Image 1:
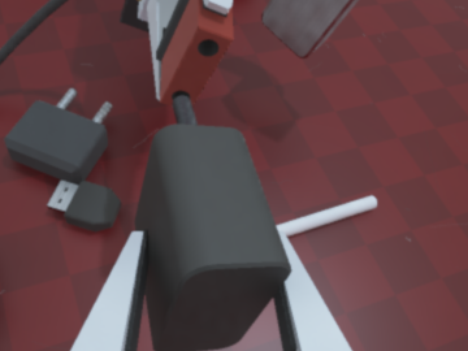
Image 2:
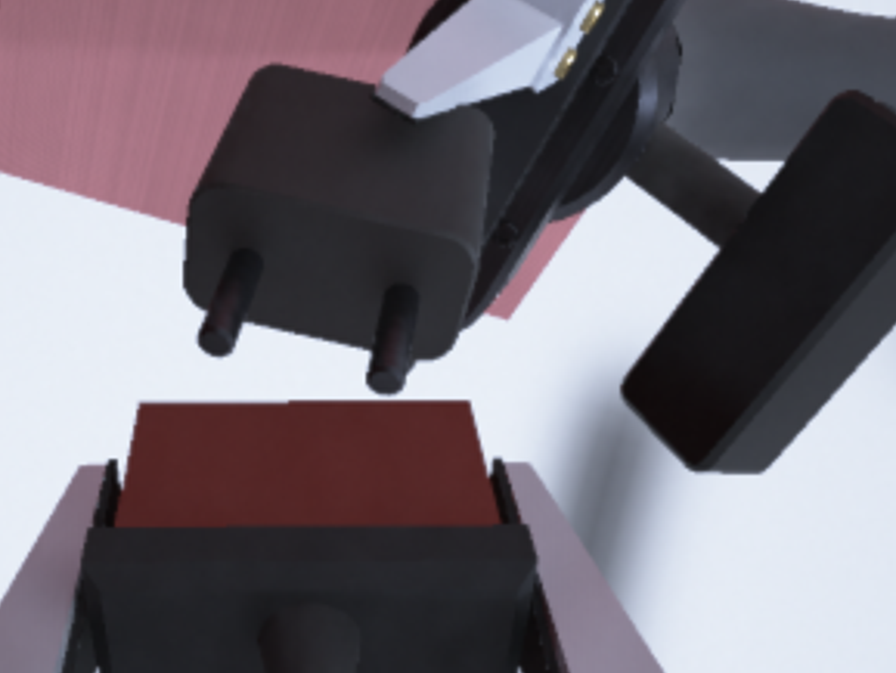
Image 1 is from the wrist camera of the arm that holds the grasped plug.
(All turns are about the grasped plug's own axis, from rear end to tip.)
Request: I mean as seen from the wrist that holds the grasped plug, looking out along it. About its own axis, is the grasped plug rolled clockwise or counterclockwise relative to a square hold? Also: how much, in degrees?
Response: 14.6° clockwise
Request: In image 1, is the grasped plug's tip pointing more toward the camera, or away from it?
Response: Away
